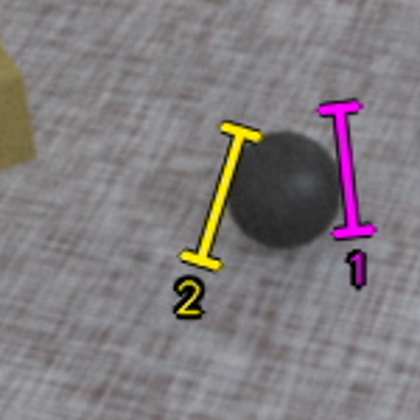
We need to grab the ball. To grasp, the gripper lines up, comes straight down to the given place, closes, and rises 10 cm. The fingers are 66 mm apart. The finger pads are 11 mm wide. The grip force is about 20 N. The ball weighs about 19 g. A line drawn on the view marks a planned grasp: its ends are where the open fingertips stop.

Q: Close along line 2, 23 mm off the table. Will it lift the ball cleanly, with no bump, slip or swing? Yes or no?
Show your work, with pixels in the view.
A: Open fingertips: (200, 260) and (240, 132)
Way in: clear.
The fingers overlap it by 10 mm from their tips.
They only catch its edge, so the first finger pushes it aside.
Answer: No
